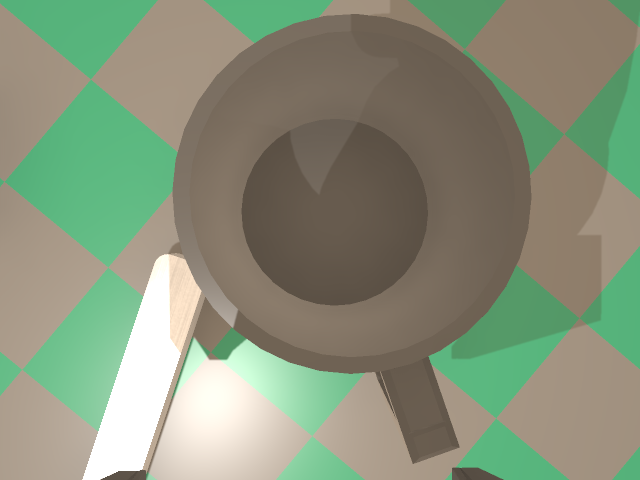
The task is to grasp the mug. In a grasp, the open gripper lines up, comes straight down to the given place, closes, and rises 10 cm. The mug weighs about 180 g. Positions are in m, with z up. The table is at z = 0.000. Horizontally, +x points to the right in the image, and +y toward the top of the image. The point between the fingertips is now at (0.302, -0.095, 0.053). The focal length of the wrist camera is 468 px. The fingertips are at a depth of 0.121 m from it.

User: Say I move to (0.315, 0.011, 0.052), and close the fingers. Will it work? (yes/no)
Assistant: no
